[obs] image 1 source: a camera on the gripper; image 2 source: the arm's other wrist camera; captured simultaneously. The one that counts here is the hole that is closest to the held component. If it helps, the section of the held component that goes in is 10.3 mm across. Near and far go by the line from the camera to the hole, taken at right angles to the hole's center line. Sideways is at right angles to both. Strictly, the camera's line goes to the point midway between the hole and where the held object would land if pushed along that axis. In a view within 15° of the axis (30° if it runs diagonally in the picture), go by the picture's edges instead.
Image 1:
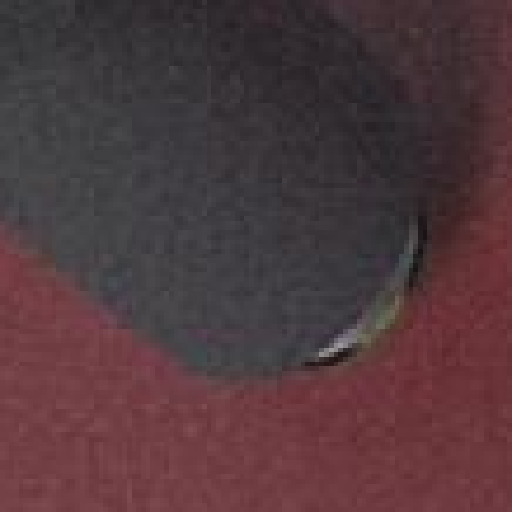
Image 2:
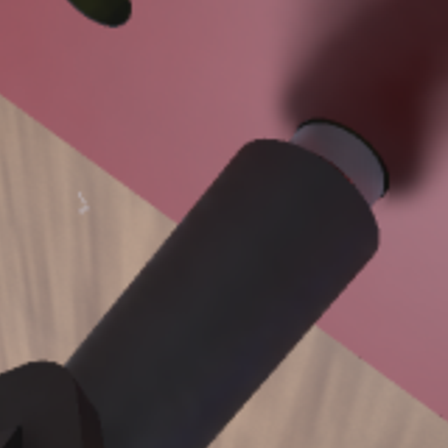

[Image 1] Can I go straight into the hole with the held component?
Yes. It's lined up and straight, so push it straight in.
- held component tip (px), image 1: (329,263)
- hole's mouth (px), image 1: (331,264)
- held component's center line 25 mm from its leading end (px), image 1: (72,49)
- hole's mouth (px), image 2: (341,160)
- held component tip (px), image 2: (340,161)
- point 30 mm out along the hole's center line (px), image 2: (159,376)
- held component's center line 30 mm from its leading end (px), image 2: (158,377)
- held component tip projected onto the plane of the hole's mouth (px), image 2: (341,160)
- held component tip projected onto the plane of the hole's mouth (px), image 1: (331,264)
